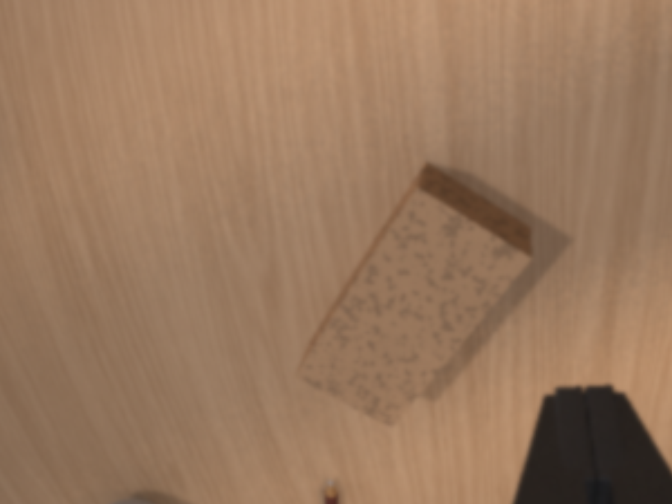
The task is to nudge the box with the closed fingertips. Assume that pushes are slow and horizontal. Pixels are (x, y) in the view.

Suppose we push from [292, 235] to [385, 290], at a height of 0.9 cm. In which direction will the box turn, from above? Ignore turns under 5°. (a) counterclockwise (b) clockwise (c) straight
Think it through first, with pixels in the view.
In the view, it goes mostly right.
The center of mass is at [406, 305]. Projected to the push's height, it's at [407, 299].
The push's line passes through the center of mass.
Pushing right, through the center of mass, slides it with almost no turn.
Answer: c
